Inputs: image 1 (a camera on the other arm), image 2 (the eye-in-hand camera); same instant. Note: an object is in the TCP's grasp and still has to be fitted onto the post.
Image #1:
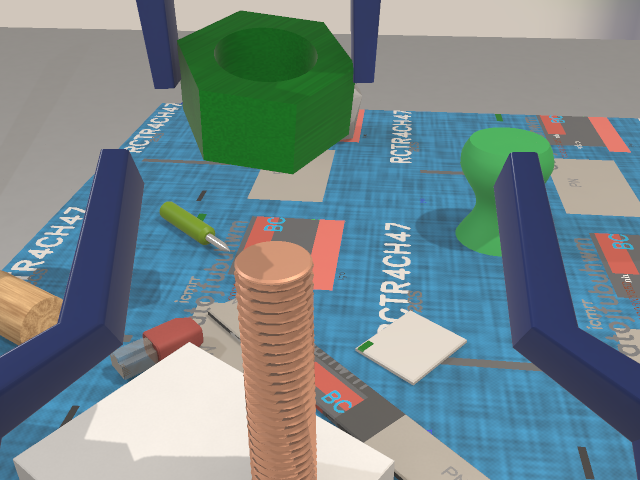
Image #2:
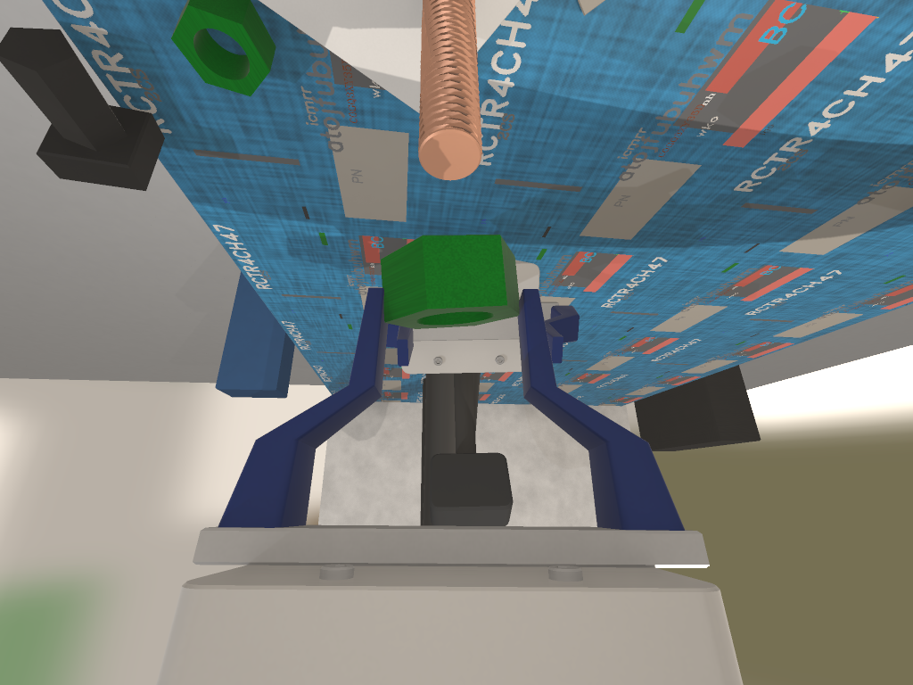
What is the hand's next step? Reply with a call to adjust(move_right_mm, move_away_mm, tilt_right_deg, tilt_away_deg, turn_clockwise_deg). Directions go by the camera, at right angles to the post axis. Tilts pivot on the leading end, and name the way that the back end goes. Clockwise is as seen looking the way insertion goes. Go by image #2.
adjust(0.3, 0.1, -4, -15, 0)
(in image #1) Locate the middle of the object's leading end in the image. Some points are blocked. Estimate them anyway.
(265, 122)
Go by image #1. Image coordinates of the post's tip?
(273, 259)
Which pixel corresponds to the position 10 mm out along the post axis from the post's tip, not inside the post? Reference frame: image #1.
(271, 224)
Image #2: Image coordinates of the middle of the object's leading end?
(450, 256)
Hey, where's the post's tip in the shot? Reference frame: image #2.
(450, 158)
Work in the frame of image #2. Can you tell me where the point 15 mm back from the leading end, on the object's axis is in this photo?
(454, 311)
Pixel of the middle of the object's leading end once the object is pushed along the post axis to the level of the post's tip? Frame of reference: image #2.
(449, 157)
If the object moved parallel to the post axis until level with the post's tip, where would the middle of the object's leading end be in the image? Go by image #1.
(272, 259)
